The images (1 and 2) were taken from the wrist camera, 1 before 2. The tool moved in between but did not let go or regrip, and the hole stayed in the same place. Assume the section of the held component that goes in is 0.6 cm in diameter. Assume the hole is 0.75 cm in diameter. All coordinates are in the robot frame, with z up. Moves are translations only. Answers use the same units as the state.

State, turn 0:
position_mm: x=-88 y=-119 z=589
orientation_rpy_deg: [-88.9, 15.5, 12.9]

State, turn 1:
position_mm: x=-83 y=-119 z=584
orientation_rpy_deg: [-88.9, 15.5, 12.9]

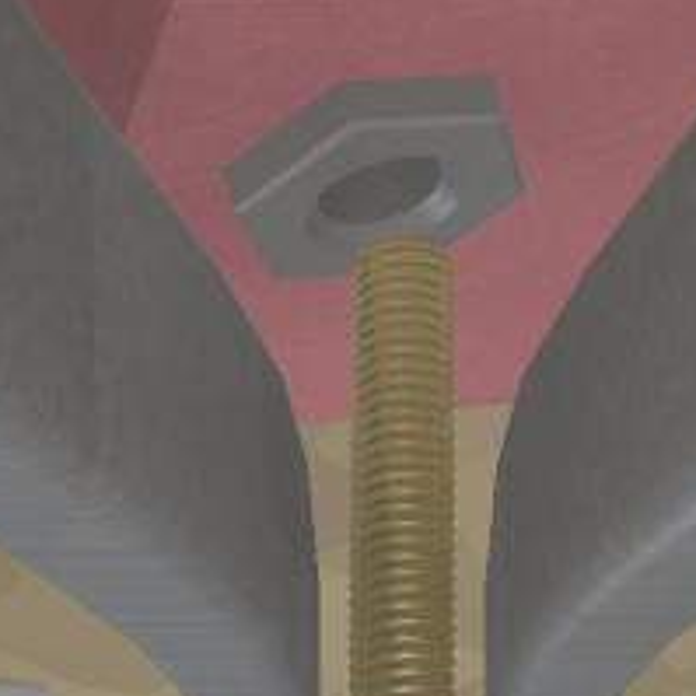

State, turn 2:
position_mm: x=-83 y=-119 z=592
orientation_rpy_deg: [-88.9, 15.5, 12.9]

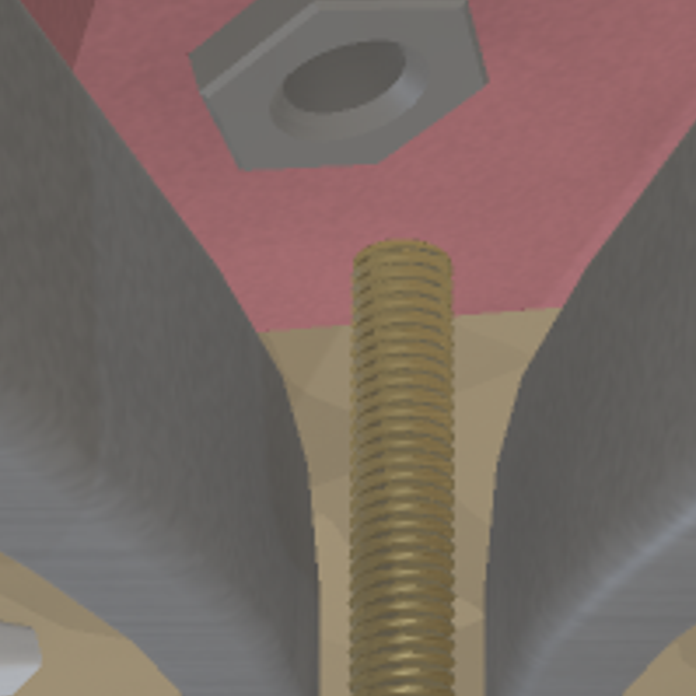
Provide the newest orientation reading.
[-88.9, 15.5, 12.9]
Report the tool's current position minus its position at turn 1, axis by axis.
x=0 y=0 z=8
